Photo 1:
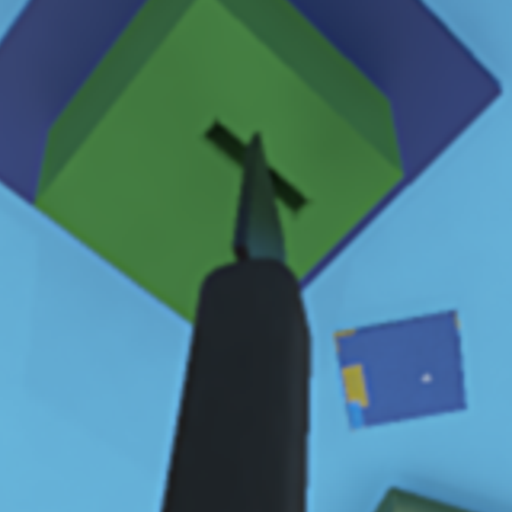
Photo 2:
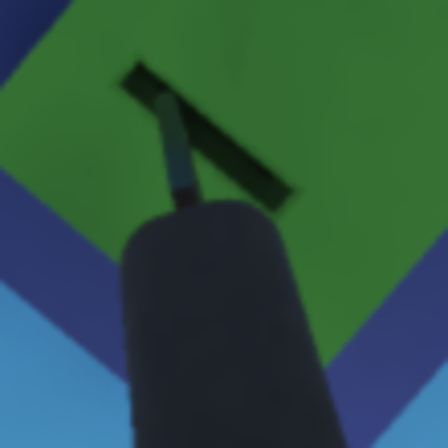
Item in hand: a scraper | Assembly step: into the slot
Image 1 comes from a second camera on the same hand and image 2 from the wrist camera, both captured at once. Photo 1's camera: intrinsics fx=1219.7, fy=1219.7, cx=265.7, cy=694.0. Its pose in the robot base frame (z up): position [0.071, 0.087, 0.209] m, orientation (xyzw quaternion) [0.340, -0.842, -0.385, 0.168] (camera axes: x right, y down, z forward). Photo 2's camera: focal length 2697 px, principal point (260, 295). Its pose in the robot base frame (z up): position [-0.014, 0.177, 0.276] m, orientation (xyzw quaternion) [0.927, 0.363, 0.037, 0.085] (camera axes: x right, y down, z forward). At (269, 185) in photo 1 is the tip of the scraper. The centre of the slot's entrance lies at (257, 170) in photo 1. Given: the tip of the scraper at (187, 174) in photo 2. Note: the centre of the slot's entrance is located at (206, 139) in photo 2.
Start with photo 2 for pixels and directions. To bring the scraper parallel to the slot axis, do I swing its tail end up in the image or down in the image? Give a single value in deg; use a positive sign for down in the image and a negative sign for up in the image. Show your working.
Tip at (187, 174)
50 mm back along its center line: (219, 332)
If it were straight, that would be at (174, 270)
The difference has a component of 63.1 px down in the image
At about 13.46 px/mm, that's 63.1 / 13.46 = 4.7 mm
Its tail end leans asin(4.7 / 50) = 5° that way, so its tip points up in the image
Answer: -5
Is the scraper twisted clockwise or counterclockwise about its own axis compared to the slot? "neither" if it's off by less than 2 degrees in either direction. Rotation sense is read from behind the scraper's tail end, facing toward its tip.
Clockwise
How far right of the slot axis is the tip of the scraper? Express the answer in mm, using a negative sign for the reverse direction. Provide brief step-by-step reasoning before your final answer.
Tip at (187, 174), slot at (206, 139)
Gap along the axis ≈ 8.7 mm
Pushed straight in, it lands at (189, 161)
Its miss has a component of 16.7 px left
Scale that way ≈ 10.63 px/mm
Offset = 16.7 / 10.63 = 1.6 mm
Answer: -1.6
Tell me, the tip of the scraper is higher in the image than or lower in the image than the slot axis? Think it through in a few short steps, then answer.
Tip at (187, 174), slot at (206, 139)
Gap along the axis ≈ 8.7 mm
Pushed straight in, it lands at (189, 161)
Its miss has a component of 22.2 px down in the image
Scale that way ≈ 10.56 px/mm
Offset = 22.2 / 10.56 = 2.1 mm
Answer: Lower
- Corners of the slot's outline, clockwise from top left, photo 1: (217, 122), (309, 202), (295, 216), (203, 137)
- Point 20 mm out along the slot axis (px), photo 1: (259, 237)
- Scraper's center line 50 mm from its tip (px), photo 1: (253, 349)
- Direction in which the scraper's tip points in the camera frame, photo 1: [0.04, -0.70, 0.72]
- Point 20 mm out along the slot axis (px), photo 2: (203, 168)
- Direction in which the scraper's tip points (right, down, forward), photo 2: [-0.07, -0.28, 0.96]
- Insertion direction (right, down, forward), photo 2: [-0.01, -0.18, 0.98]
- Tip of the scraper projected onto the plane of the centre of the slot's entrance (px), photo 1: (268, 157)
